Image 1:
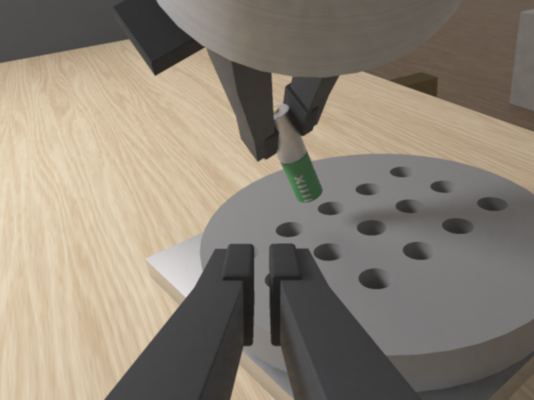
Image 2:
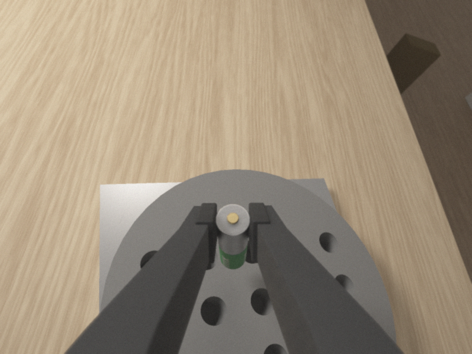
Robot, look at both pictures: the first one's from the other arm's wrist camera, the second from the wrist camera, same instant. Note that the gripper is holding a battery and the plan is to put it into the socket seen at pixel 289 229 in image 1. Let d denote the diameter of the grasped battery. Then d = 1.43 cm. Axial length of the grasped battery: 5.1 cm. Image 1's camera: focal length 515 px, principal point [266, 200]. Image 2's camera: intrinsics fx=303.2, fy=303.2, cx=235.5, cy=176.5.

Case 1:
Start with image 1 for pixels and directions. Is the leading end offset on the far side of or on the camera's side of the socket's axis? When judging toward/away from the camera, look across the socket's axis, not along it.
far side

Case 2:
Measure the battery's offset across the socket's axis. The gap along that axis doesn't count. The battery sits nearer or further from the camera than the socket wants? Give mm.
Further, 1.1 mm.

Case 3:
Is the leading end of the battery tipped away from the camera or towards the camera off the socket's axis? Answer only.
away

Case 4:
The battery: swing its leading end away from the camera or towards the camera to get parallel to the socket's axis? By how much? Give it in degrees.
7 deg towards

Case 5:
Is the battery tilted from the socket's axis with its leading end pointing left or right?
right
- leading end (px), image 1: [309, 194]
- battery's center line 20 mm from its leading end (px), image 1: [296, 163]
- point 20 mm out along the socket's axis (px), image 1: [286, 196]
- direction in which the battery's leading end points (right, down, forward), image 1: [0.37, 0.75, 0.55]
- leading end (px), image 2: [233, 256]
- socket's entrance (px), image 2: [205, 257]
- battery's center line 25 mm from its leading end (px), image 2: [233, 240]
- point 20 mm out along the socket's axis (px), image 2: [213, 246]
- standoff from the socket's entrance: 0.0195 m
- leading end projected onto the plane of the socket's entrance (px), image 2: [223, 266]
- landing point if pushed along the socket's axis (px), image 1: [312, 226]
